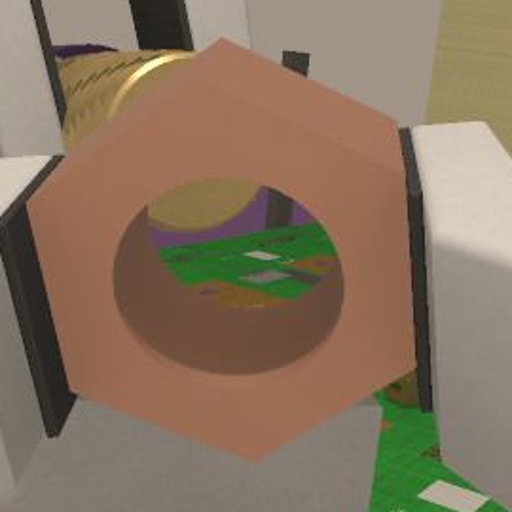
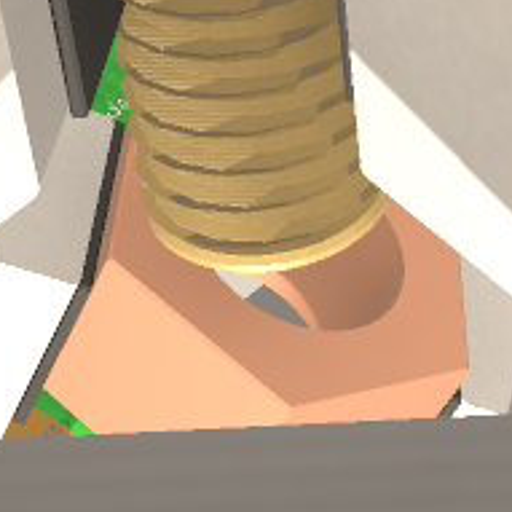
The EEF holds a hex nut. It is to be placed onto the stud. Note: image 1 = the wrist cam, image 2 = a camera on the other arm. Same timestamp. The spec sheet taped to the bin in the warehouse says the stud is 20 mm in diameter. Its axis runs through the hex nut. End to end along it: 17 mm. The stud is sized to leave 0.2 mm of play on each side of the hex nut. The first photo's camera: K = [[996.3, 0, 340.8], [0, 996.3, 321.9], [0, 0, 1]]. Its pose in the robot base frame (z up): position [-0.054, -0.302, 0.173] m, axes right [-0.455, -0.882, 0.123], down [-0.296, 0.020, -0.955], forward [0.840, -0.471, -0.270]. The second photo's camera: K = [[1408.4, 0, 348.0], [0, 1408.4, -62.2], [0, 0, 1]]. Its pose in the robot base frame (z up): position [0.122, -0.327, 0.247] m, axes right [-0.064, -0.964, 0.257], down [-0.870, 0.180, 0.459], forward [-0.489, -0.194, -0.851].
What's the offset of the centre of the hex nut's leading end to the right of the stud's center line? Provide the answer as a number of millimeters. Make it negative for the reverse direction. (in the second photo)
2.0
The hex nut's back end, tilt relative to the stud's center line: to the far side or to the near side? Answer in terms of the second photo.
far side
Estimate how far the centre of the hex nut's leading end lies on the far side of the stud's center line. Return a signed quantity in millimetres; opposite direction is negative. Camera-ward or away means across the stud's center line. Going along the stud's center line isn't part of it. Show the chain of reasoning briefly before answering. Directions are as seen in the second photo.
The second photo: leading end at [299, 233], stud at [270, 199]
The first photo: leading end at [246, 219], stud at [193, 144]
Let g be the gap along the axis, d the offset away from the second photo's camera, and s the offset to the right in the second photo
s ≈ 2.0 mm
In the second photo it looks 3.2 mm out along the axis: 0.82 g - 0.58 d + 0.01 s = 3.2
In the first photo it looks 6.3 mm across the axis (down is positive): 0.96 d - 0.28 s = 6.3
Solving: g = 8.9 mm, d = 7.1 mm
So: 7.1
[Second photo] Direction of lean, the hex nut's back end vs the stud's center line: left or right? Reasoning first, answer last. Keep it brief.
Leading end at [299, 233]
10 mm back along its center line: [255, 305]
If it were straight, that would be at [309, 323]
The difference has a component of 51.9 px left
At about 11.15 px/mm, that's 51.9 / 11.15 = 4.7 mm
Its back end leans asin(4.7 / 10) = 28° that way, so its leading end points right
So: left
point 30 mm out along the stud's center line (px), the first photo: [315, 172]
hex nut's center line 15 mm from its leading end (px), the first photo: [231, 279]
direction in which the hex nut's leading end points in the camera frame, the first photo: [0.01, -0.45, 0.89]
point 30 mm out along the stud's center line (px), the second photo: [306, 477]
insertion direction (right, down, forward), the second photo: [-0.08, -0.90, -0.43]
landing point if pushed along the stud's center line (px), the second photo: [288, 146]
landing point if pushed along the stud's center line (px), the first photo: [215, 208]
